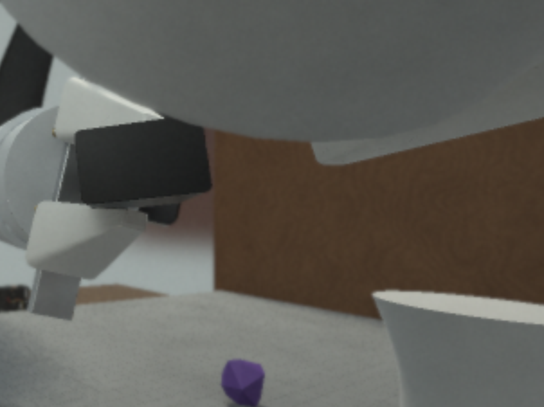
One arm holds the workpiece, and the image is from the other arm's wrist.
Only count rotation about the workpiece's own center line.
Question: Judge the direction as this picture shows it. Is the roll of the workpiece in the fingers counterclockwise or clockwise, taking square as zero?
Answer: Counterclockwise
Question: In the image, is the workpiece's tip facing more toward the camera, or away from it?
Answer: Toward
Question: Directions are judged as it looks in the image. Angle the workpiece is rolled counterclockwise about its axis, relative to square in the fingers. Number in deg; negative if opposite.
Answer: 18
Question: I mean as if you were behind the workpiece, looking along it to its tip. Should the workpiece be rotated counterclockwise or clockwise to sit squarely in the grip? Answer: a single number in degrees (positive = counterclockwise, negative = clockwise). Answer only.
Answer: 18
